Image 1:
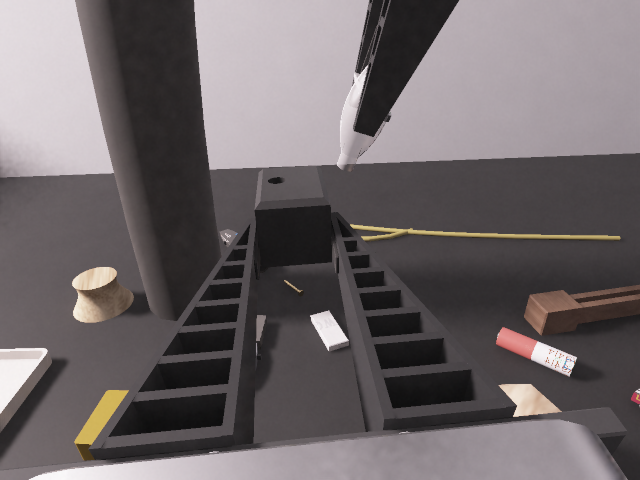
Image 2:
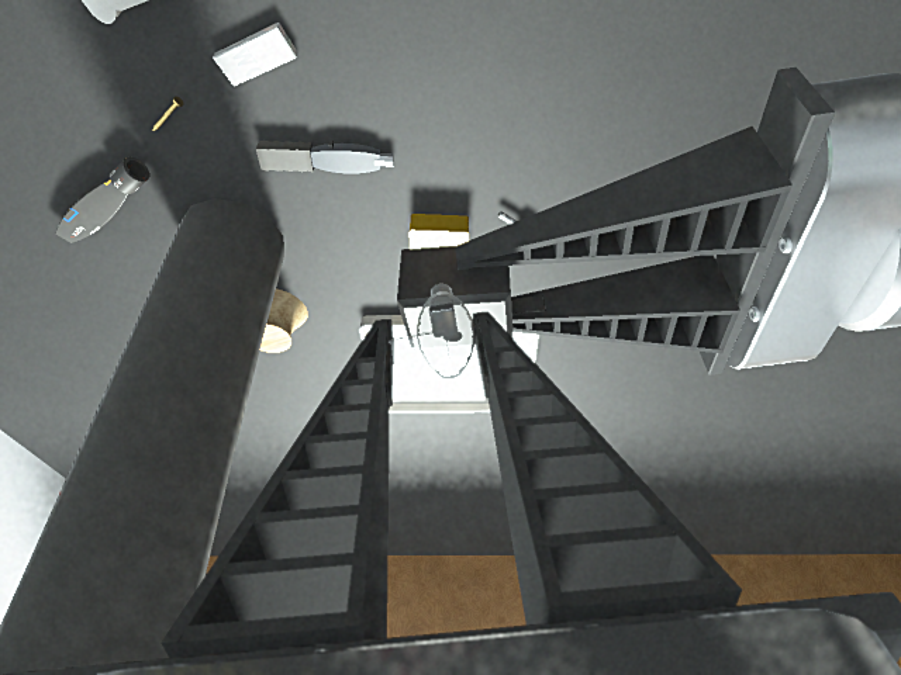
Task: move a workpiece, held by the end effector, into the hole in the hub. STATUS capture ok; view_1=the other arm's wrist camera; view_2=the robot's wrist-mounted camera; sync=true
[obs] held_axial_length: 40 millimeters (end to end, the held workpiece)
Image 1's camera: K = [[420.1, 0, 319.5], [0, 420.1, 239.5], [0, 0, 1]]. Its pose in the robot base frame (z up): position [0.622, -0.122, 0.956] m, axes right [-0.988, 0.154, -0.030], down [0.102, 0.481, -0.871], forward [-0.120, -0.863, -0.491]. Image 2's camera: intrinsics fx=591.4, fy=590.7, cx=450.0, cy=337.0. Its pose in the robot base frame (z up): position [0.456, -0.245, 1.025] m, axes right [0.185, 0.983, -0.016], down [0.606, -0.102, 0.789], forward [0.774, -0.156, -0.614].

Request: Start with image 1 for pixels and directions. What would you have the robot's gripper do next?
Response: Tilt the workpiece's tail end 19 deg to the left and 6 deg further from the camera, pivoting on its tip. Move the workpiece 26.7 mm to the left and 1.7 mm nearer to the camera. Then push it straight in.
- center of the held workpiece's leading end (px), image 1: (344, 167)
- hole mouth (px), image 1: (276, 180)
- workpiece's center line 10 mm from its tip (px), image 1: (353, 144)
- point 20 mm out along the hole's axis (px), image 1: (272, 128)
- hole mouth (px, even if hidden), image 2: (452, 336)
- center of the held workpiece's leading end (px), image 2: (441, 292)
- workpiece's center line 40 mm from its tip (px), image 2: (449, 367)
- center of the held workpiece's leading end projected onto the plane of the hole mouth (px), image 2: (441, 284)
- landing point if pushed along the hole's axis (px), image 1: (345, 175)
